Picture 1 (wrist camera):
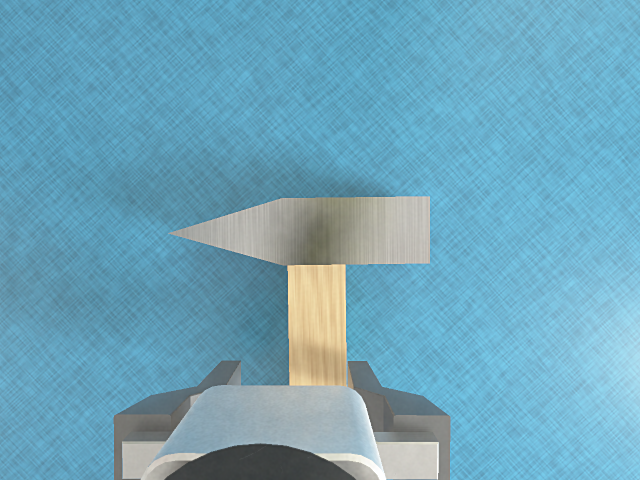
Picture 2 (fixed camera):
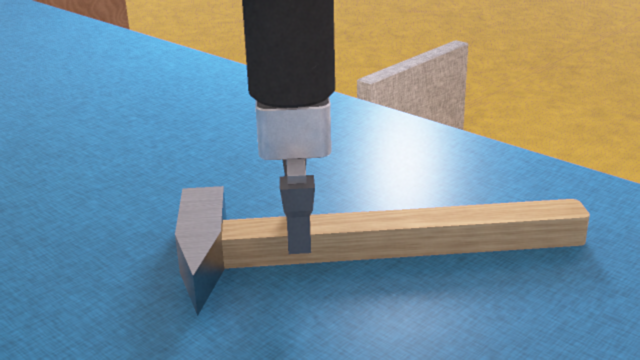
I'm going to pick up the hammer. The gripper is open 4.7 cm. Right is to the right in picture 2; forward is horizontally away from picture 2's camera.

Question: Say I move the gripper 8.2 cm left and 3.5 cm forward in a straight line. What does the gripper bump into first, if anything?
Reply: The hammer
